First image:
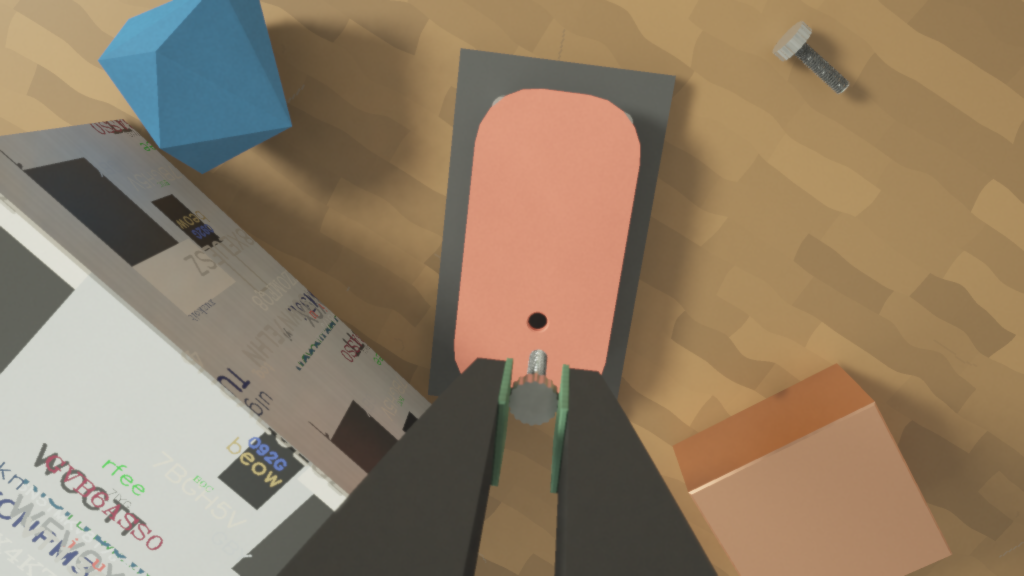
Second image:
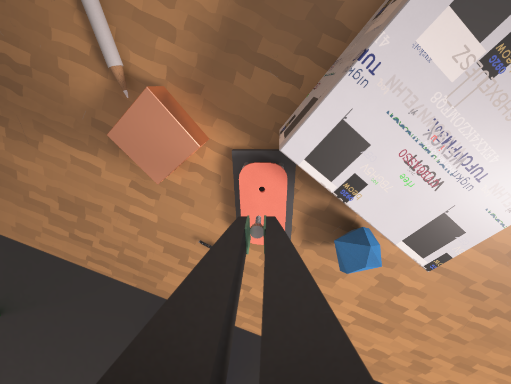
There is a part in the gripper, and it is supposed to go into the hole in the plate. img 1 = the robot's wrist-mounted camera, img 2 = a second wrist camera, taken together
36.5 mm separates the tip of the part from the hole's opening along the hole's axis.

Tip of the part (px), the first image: (538, 357)
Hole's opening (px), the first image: (537, 322)
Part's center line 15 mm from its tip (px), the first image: (534, 392)
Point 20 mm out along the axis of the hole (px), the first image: (537, 350)
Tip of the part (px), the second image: (258, 217)
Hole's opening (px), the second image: (261, 189)
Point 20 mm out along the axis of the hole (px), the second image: (259, 200)
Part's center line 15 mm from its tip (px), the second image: (257, 228)
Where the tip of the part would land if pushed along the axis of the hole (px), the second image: (262, 195)
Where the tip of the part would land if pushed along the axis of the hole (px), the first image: (538, 303)
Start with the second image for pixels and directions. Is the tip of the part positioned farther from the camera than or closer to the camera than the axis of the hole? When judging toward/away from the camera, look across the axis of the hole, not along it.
Farther
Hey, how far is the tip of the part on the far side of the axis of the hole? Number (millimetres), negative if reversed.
5
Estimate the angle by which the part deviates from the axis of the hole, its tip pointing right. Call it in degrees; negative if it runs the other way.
-1
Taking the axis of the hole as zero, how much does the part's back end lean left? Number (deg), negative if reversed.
-1
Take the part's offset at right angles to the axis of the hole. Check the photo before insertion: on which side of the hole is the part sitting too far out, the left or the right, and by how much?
The right, 1 mm
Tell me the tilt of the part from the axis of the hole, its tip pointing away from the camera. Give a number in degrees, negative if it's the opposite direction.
5
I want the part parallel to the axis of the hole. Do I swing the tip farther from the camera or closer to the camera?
Closer
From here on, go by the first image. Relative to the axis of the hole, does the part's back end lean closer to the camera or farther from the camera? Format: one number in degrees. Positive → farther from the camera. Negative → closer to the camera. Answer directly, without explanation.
4
